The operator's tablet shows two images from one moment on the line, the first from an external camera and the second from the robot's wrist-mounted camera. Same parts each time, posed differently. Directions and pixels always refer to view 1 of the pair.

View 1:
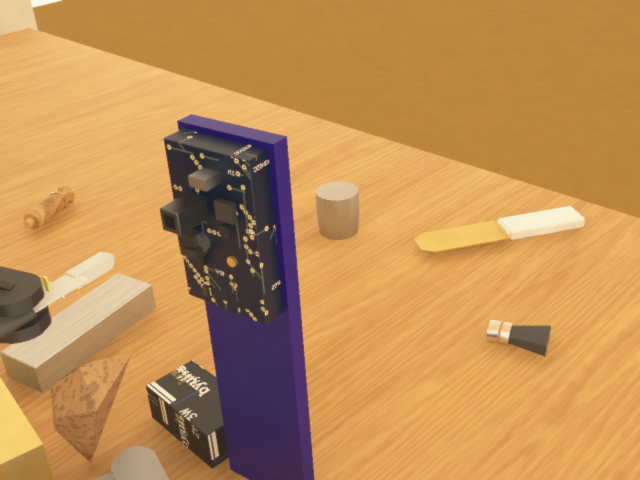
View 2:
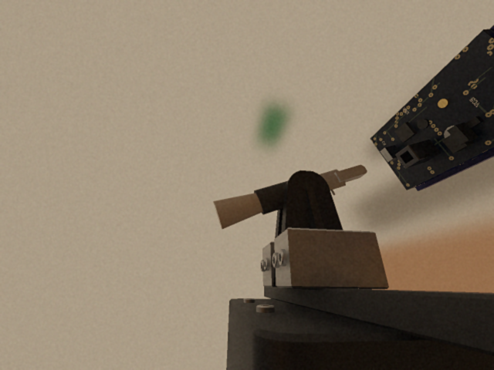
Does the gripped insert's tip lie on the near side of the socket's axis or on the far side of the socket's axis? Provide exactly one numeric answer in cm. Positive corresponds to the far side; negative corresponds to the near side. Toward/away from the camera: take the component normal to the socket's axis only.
0.00

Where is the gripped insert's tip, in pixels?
(111, 256)

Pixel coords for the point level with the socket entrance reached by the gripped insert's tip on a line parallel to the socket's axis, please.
(169, 222)

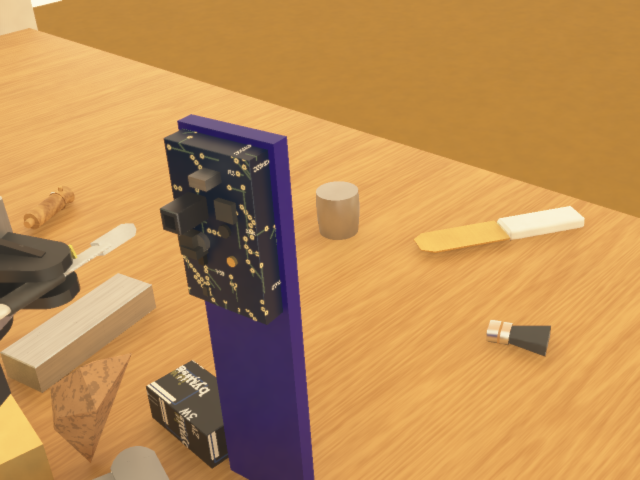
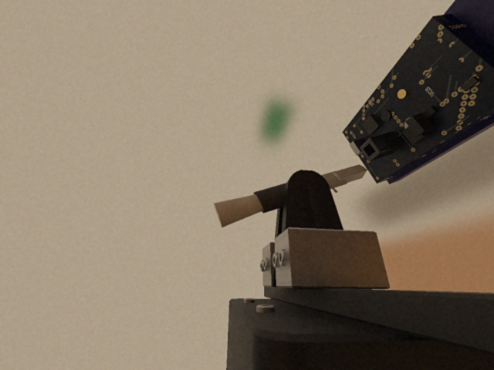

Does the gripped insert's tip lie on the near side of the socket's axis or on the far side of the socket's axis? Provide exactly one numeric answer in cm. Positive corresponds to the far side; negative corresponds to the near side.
0.77

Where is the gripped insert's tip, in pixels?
(132, 226)

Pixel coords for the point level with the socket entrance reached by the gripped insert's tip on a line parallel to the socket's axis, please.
(151, 215)

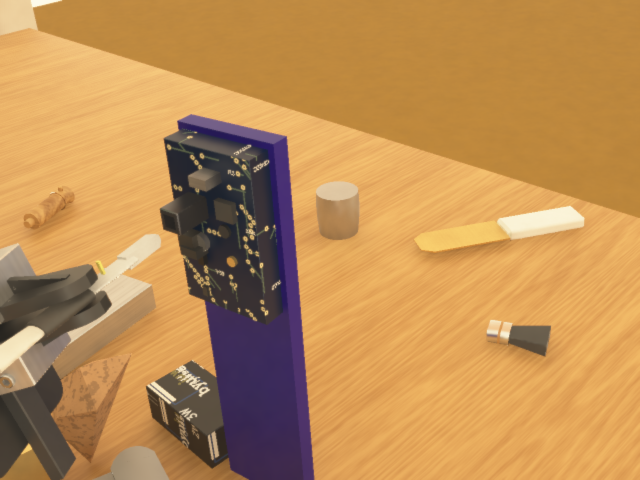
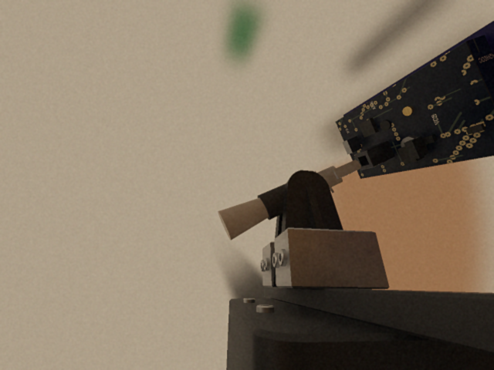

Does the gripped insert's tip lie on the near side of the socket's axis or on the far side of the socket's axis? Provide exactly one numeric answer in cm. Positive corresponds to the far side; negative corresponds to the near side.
0.16

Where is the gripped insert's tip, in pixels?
(157, 237)

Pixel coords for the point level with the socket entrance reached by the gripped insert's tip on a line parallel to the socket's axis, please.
(171, 229)

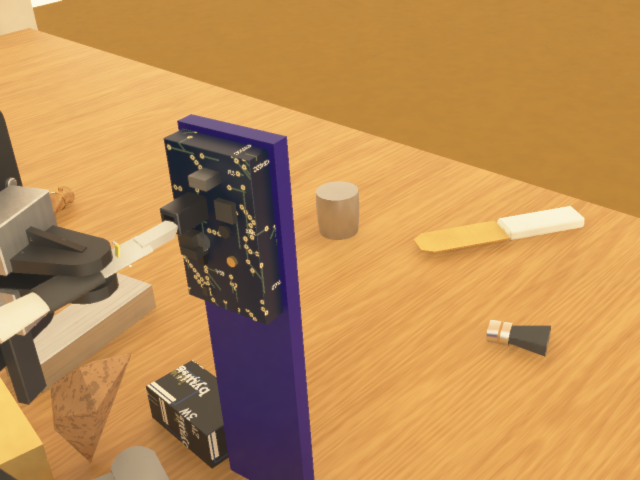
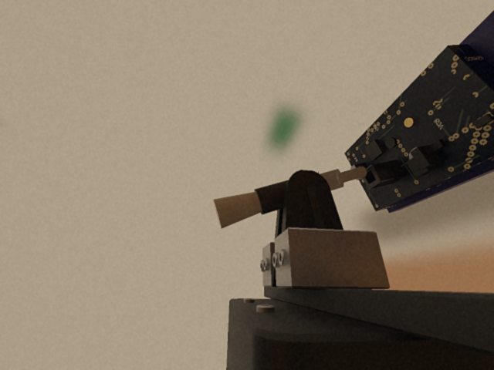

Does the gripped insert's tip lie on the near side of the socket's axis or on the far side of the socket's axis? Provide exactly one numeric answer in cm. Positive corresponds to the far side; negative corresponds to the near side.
-0.30

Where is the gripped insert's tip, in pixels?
(174, 226)

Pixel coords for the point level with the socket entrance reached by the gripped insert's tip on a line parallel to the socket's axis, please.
(177, 225)

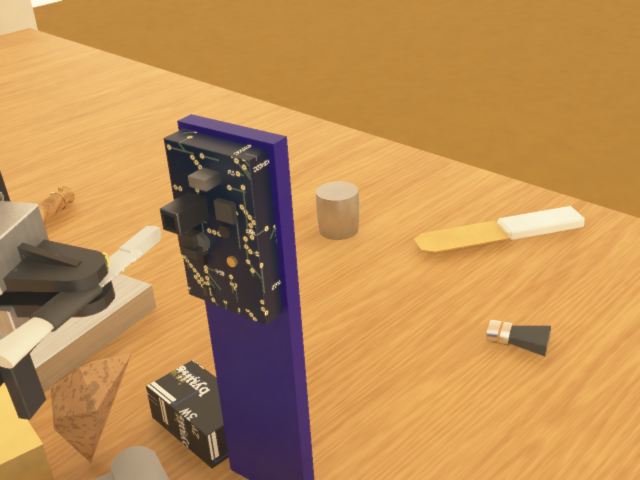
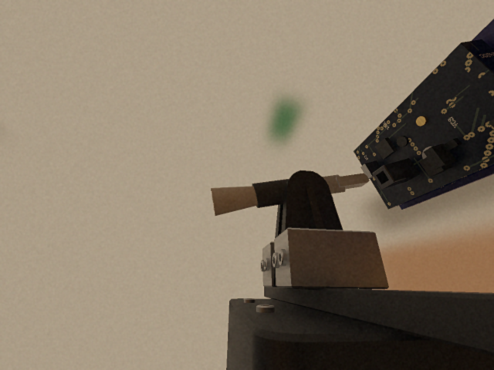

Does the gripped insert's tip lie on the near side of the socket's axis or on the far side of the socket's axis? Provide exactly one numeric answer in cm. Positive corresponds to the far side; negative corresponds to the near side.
-0.19

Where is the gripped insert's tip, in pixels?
(157, 229)

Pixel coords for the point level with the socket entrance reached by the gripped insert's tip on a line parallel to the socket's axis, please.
(172, 220)

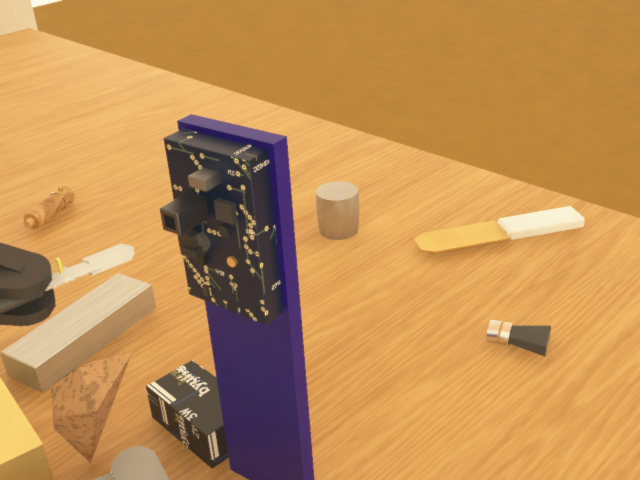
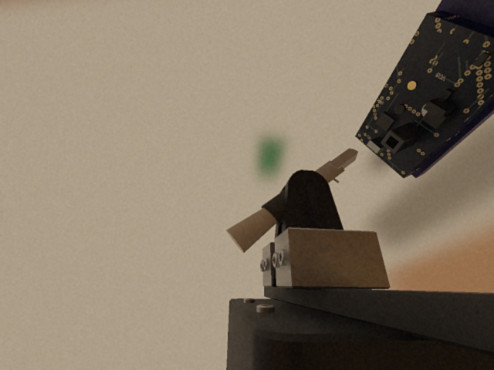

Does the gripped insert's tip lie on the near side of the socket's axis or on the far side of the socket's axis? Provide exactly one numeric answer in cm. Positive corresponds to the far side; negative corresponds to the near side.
-0.34

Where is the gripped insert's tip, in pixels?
(132, 249)

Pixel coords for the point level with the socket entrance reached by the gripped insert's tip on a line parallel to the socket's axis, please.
(176, 222)
